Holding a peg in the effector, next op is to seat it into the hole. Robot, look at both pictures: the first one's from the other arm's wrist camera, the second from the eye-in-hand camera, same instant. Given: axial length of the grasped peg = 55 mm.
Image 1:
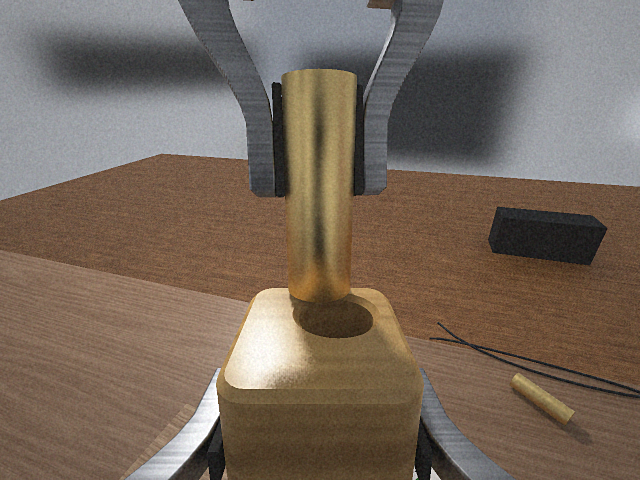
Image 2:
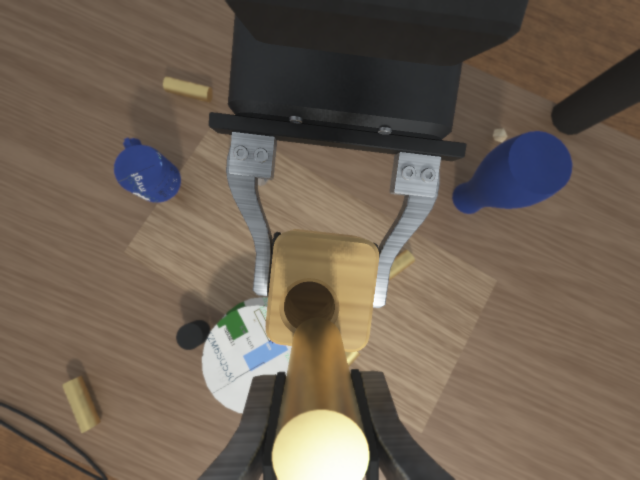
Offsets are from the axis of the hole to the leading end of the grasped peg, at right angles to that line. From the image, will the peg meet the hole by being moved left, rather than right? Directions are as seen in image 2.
Yes
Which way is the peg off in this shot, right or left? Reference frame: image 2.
It's off to the right.
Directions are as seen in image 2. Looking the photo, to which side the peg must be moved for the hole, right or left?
Left
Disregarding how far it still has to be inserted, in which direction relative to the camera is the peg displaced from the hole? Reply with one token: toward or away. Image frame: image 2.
away
